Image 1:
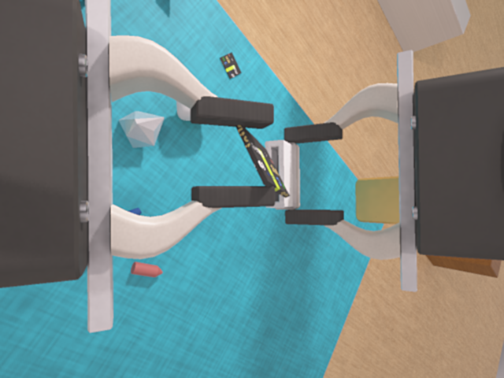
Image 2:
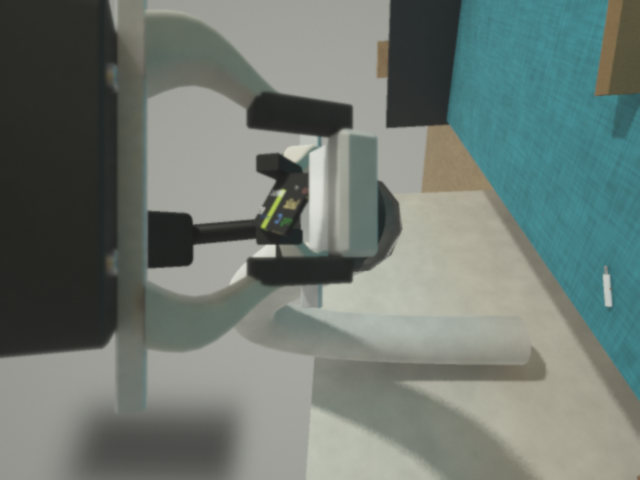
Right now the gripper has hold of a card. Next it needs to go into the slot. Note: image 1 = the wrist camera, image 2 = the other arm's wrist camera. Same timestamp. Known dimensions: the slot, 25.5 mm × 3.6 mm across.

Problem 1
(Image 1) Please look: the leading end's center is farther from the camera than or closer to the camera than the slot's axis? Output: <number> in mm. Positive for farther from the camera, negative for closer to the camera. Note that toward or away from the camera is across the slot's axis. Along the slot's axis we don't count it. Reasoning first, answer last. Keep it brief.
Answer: Image 1: leading end at [275, 173], slot at [274, 174]
Image 2: leading end at [303, 204], slot at [322, 202]
Let g be the gap along the axis, d the offset away from image 1's camera, and s the offset downward in image 1
s ≈ -0.6 mm
In image 1 it looks -0.3 mm out along the axis: 0.33 g + 0.94 d + 0.01 s = -0.3
In image 2 it looks 6.3 mm out along the axis: 0.46 g - 0.89 d = 6.3
Solving: g = 7.8 mm, d = -3.0 mm
=> -3.0
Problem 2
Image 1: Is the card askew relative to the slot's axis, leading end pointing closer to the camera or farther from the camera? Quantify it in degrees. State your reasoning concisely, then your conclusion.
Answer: Leading end at [275, 173]
30 mm back along its center line: [253, 153]
If it were straight, that would be at [247, 166]
The difference has a component of 2.2 px closer to the camera
At about 2.66 px/mm, that's 2.2 / 2.66 = 0.8 mm
Its back end leans asin(0.8 / 30) = 2° that way, so its leading end points farther from the camera
=> farther, 2 degrees
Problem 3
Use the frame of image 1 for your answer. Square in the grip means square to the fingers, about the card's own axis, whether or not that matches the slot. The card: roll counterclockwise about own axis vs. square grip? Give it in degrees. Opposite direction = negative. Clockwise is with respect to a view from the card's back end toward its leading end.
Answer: 28
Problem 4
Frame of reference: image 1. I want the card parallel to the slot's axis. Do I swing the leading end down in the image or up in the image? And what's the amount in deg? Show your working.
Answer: Leading end at [275, 173]
30 mm back along its center line: [253, 153]
If it were straight, that would be at [247, 166]
The difference has a component of 13.7 px up in the image
At about 2.94 px/mm, that's 13.7 / 2.94 = 4.7 mm
Its back end leans asin(4.7 / 30) = 9° that way, so its leading end points down in the image
=> up, 9 degrees
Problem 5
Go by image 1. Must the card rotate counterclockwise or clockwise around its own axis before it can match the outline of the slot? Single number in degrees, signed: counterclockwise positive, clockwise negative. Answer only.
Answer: -28
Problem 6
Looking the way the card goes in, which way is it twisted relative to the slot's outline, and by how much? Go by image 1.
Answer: Counterclockwise, 28°
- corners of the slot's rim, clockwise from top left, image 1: [270, 146], [278, 146], [278, 201], [271, 201]
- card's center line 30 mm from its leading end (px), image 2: [269, 200]
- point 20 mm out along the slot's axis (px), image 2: [297, 207]
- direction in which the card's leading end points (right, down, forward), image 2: [0.49, 0.14, -0.86]
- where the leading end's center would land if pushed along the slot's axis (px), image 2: [313, 202]
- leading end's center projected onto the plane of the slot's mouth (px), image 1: [281, 174]
